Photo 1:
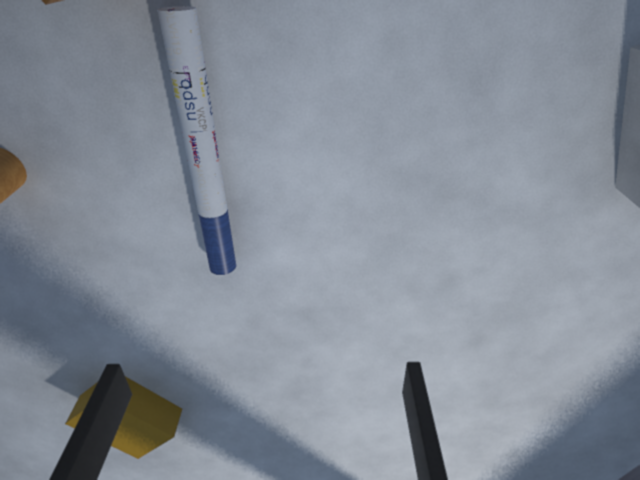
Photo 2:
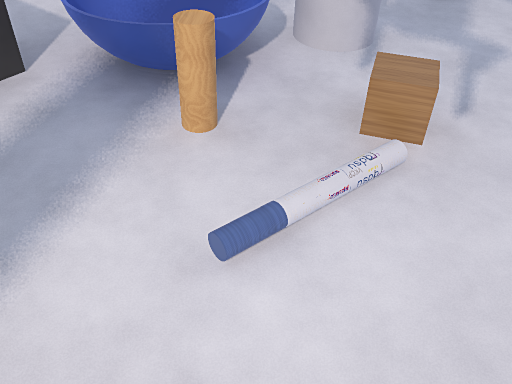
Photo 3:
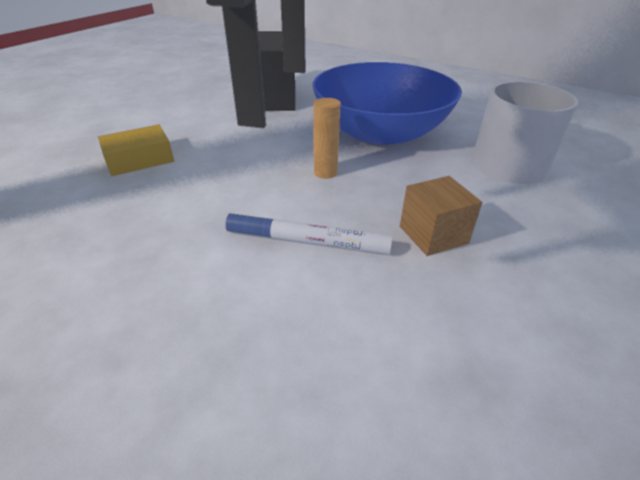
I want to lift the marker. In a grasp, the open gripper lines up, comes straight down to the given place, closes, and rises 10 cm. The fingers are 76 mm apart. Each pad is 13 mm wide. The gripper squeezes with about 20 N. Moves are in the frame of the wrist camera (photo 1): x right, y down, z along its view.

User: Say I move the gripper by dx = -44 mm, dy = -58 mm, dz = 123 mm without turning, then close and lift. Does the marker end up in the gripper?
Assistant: Yes.

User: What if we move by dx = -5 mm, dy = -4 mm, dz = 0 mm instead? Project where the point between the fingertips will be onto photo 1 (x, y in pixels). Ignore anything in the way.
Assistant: (245, 362)

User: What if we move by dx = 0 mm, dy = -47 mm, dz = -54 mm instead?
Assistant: (220, 177)

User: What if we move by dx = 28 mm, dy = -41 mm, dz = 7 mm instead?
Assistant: (365, 229)

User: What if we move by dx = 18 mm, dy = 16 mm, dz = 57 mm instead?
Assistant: (326, 374)

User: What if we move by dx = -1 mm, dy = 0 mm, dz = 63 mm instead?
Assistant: (280, 330)
